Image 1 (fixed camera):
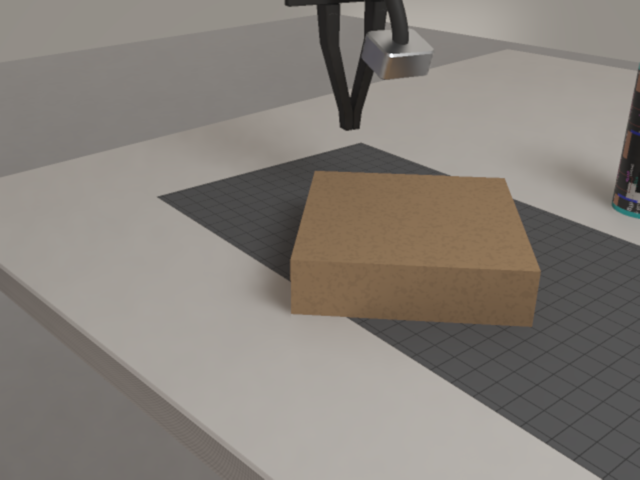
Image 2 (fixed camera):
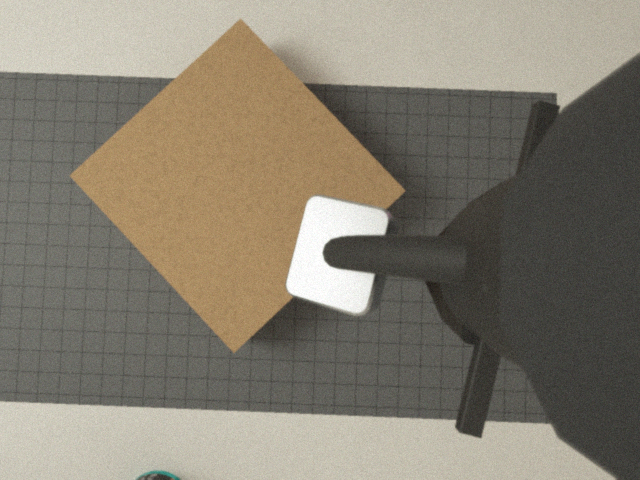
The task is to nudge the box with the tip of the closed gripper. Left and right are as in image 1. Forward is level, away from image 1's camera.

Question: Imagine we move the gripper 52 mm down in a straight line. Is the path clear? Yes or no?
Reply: Yes
